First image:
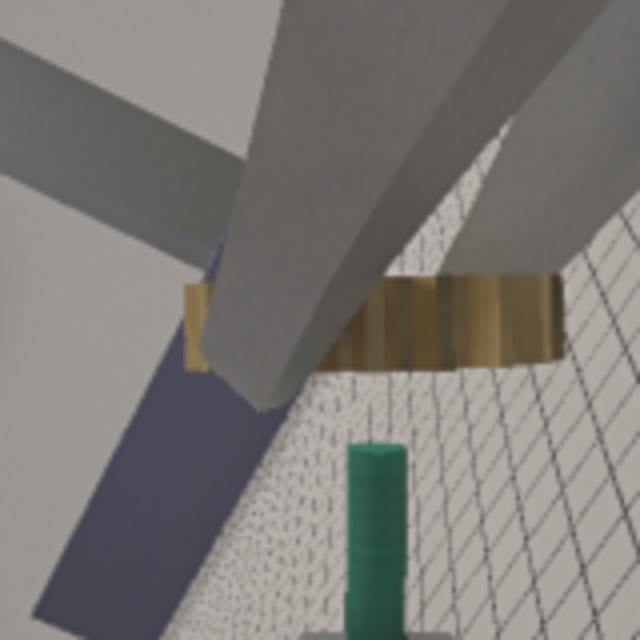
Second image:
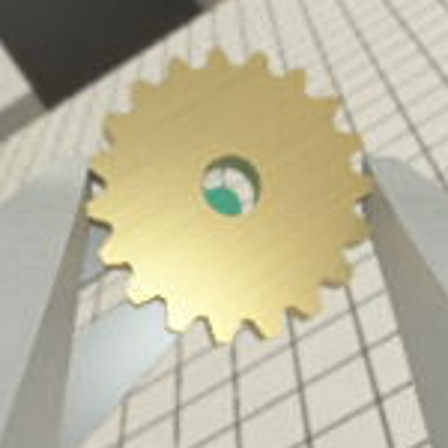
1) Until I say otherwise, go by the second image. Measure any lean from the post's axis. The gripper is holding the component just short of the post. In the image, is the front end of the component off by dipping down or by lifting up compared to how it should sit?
down
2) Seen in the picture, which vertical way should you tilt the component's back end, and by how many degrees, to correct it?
Down, 3°
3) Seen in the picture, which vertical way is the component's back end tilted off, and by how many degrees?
Up, 3°
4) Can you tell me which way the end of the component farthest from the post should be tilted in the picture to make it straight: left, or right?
Left
